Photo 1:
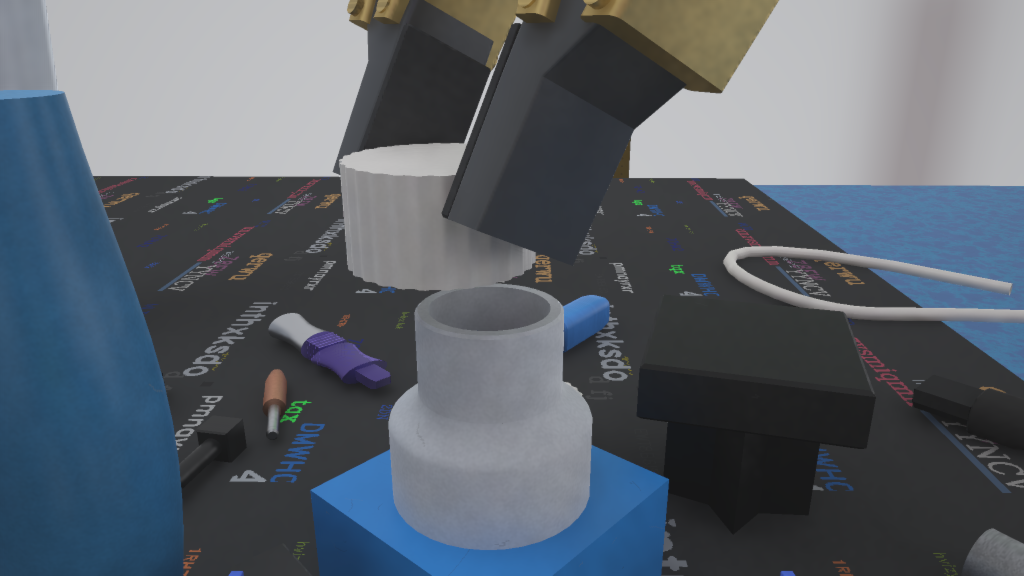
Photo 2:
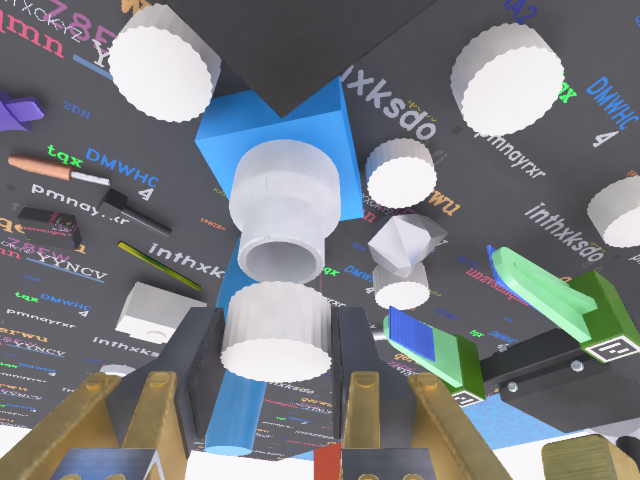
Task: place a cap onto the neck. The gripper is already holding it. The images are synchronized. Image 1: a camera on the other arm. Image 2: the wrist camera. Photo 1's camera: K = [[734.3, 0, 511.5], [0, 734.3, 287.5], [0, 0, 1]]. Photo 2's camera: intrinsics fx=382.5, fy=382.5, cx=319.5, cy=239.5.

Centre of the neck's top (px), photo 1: (489, 307)
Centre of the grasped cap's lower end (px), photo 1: (442, 259)
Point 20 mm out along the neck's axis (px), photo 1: (488, 211)
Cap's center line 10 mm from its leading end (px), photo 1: (440, 208)
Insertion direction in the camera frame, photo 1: [0.00, 0.94, 0.34]
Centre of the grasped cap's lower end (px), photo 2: (280, 309)
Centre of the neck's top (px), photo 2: (281, 264)
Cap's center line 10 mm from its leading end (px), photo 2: (278, 335)
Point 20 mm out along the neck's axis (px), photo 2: (277, 314)
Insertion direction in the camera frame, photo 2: [0.00, -0.77, 0.64]
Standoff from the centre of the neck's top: 12 mm
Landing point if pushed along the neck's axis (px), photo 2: (282, 280)
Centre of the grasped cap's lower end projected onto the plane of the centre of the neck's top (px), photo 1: (444, 317)
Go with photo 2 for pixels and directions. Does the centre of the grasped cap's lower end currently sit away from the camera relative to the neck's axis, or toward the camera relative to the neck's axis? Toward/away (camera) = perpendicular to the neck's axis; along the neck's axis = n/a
Away
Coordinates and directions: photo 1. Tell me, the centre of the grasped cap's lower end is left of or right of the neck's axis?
Left
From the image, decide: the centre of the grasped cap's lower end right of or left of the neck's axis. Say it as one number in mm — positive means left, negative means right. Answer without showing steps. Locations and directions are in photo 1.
9
